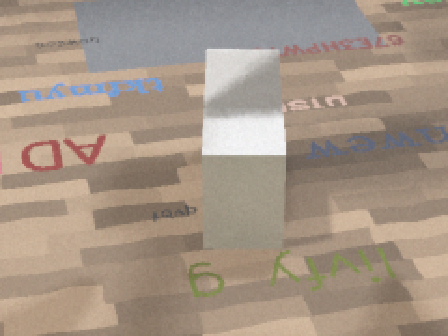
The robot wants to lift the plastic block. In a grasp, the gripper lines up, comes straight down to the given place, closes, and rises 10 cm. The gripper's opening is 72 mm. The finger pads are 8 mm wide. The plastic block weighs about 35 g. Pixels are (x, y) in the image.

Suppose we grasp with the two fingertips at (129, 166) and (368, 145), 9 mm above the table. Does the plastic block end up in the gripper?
Yes.
